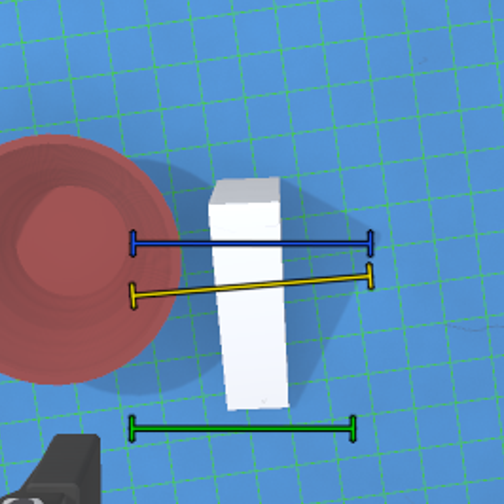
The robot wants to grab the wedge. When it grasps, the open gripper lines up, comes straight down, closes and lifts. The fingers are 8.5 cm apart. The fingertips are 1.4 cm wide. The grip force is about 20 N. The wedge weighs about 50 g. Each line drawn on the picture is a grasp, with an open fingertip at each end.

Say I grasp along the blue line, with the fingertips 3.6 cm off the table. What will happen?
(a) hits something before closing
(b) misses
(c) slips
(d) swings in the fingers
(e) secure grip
e
